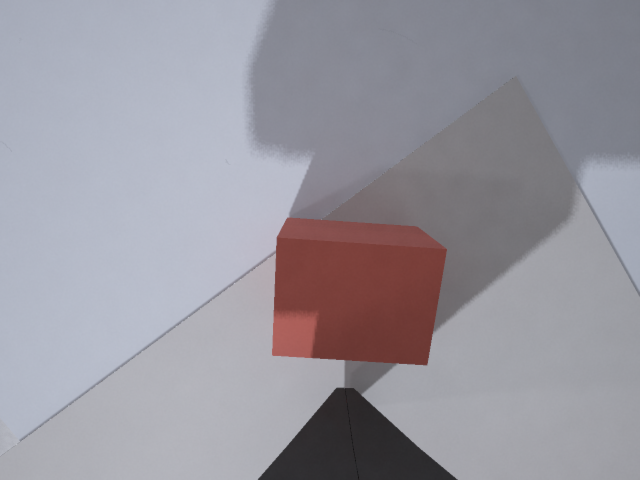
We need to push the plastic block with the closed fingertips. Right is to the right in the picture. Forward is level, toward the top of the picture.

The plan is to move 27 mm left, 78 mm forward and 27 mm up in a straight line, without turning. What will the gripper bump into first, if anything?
The plastic block
